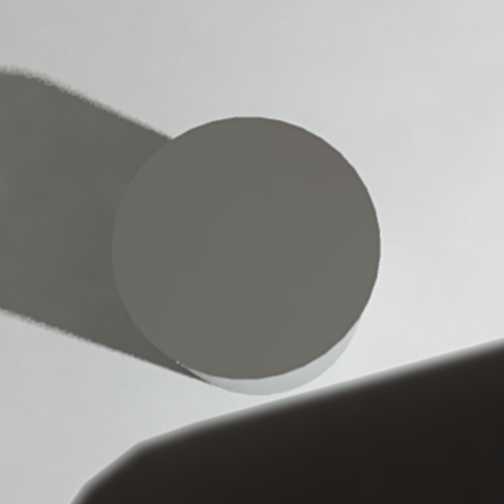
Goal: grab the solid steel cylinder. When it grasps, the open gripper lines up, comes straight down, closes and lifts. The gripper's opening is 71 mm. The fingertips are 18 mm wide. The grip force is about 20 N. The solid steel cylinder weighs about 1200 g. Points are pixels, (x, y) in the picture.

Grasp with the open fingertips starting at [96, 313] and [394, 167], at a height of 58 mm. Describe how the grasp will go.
It's held firmly, and lifts cleanly.
